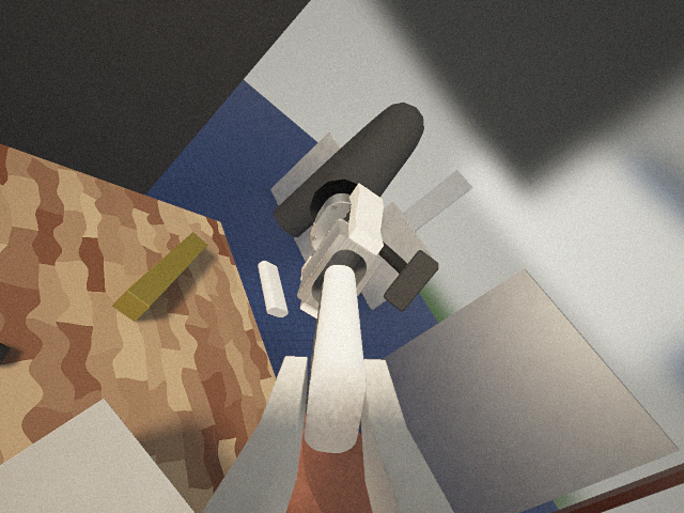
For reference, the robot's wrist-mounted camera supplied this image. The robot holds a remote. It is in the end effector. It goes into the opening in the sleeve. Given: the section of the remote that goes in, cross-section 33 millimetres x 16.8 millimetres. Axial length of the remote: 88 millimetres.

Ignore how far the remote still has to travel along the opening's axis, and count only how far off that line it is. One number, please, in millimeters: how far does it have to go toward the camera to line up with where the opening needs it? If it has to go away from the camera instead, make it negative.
+3.1 mm
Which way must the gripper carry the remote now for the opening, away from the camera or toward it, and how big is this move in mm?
Toward the camera, 3.1 mm.
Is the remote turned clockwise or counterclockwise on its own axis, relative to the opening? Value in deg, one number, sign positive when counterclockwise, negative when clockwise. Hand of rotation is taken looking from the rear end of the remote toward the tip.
27
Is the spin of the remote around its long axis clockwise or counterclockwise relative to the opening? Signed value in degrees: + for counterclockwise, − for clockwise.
27
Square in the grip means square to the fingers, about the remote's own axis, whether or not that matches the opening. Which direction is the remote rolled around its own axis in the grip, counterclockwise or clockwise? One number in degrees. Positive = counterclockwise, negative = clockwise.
-4
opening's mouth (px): (338, 279)
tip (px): (337, 292)
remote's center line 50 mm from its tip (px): (336, 342)
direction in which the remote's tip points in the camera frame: [0.00, -0.31, 0.95]
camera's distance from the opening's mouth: 19.8 cm
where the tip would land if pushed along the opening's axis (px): (337, 284)
